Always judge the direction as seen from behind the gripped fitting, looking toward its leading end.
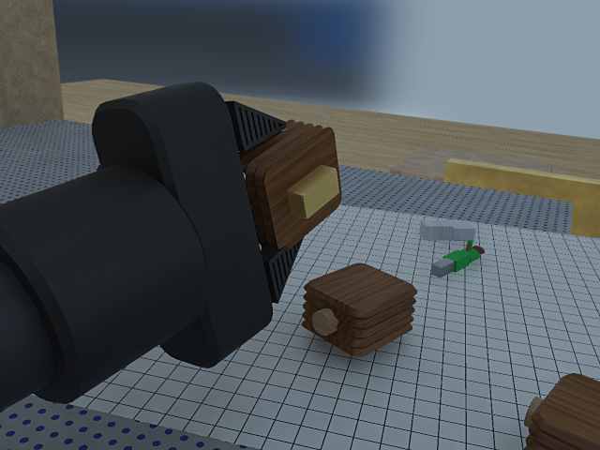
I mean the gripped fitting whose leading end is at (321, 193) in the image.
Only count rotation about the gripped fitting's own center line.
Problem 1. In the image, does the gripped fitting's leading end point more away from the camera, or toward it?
toward
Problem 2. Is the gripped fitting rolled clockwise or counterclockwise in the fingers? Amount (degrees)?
clockwise, 10 degrees
